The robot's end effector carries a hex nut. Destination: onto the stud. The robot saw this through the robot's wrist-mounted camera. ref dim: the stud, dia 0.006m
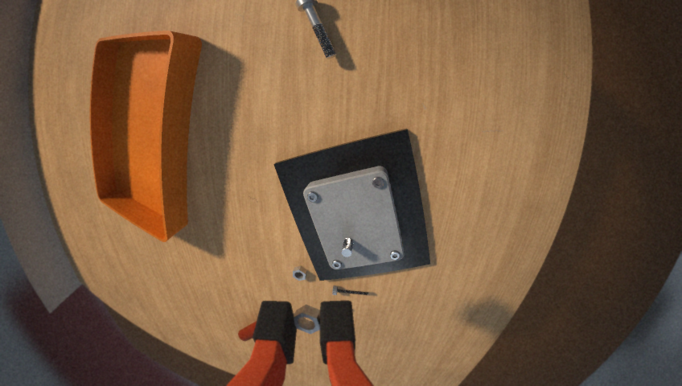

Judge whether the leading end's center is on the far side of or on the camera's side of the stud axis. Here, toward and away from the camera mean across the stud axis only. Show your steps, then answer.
Leading end at (310, 314), stud at (346, 253)
Gap along the axis ≈ 49.4 mm
Pushed straight on, it lands at (332, 244)
Its miss has a component of 4.8 px towards the camera
Scale that way ≈ 1.5 px/mm
Offset = 4.8 / 1.5 = 3.2 mm
Final answer: camera's side

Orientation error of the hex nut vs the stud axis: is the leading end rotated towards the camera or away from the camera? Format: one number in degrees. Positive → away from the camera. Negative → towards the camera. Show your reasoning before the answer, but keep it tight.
If it were straight, the hex nut would be seen about 53° from end-on
It's seen about 46° from end-on
Its back end leans 53 - 46 = 7° towards the camera, so its leading end points away from the camera
Final answer: 7

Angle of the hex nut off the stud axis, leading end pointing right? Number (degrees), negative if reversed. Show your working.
Leading end at (310, 314)
10 mm back along its center line: (302, 333)
If it were straight, that would be at (303, 335)
The difference has a component of 2.1 px left
At about 2.89 px/mm, that's 2.1 / 2.89 = 0.7 mm
Its back end leans asin(0.7 / 10) = 4° that way, so its leading end points right
Final answer: 4

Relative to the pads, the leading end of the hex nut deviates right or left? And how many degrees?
right, 13°
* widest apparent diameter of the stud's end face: 11 px
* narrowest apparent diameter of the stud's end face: 8 px
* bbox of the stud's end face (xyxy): [341, 248, 351, 257]
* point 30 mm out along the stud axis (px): (337, 291)
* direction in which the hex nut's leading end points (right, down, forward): [0.19, -0.25, 0.95]
